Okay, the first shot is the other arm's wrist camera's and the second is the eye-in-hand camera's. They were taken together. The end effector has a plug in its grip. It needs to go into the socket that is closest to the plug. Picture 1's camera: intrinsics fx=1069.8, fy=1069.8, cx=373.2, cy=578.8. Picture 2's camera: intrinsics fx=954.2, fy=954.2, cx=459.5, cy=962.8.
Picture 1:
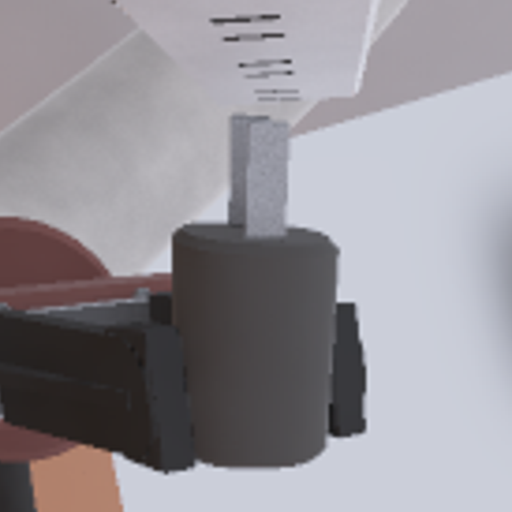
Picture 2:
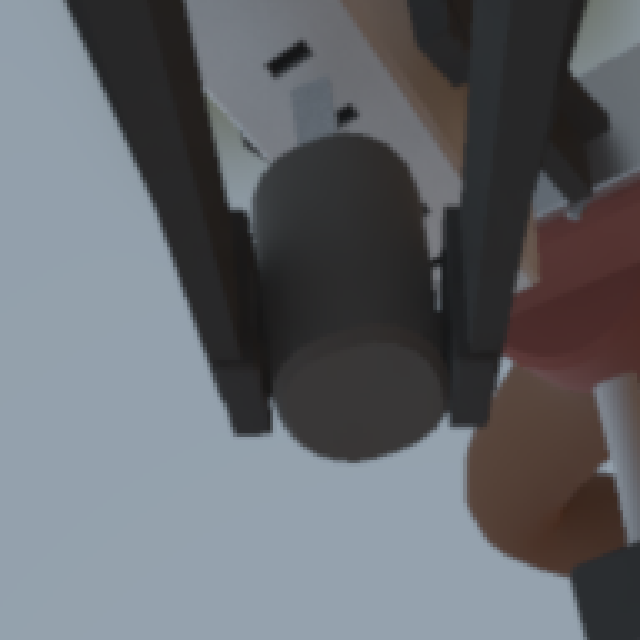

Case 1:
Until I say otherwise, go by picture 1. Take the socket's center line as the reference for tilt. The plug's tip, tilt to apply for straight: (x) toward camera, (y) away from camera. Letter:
y
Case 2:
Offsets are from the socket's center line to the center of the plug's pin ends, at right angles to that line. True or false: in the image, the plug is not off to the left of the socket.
False
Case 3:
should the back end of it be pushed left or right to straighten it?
right
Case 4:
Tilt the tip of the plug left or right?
Left
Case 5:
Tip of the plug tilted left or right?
Right
